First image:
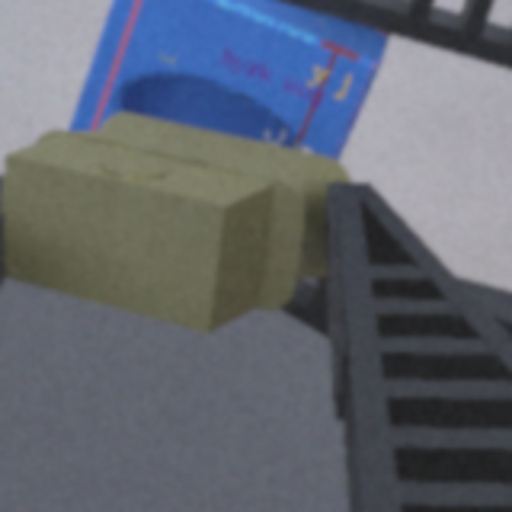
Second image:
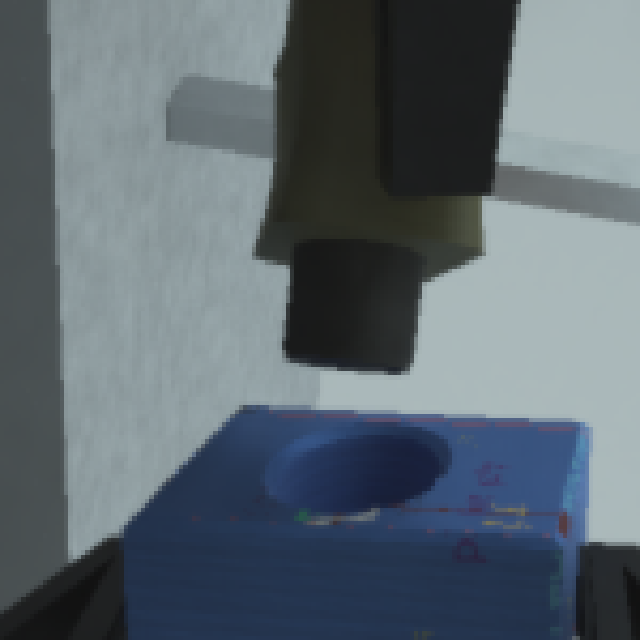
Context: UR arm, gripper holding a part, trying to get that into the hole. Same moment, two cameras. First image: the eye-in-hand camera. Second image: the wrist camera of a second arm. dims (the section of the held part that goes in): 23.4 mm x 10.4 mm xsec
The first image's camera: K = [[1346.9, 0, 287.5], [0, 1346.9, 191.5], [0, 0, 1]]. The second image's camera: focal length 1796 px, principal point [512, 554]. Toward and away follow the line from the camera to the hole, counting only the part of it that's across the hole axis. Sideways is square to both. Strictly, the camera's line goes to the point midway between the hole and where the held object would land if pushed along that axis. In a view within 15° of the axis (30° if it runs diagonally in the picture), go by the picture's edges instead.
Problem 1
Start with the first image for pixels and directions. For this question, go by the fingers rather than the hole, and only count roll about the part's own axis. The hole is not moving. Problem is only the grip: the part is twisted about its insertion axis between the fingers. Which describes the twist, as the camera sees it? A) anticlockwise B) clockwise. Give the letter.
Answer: B
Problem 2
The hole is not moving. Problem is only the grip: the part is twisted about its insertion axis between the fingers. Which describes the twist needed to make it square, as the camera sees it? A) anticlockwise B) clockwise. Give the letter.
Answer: A
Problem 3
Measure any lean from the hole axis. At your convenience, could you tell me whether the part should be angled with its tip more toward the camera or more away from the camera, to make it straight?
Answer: Toward
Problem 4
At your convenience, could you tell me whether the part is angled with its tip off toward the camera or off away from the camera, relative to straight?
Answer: Away
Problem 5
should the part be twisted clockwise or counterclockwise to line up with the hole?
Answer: clockwise
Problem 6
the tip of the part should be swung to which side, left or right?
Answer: left
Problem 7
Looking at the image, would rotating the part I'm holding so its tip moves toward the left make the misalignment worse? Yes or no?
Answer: No
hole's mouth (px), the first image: [208, 135]
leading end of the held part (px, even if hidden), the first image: [245, 181]
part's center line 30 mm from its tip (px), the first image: [137, 228]
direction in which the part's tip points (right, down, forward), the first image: [0.37, -0.18, 0.91]
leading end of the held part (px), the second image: [345, 365]
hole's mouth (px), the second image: [360, 463]
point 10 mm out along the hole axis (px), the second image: [359, 349]
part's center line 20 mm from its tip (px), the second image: [375, 116]
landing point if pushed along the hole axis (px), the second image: [346, 488]
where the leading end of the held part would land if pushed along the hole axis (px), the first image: [258, 154]
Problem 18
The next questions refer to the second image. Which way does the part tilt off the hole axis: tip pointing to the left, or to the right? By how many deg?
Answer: left, 7 degrees
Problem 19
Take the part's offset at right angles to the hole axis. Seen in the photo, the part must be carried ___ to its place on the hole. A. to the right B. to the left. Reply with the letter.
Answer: A
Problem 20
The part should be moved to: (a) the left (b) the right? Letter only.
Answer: b
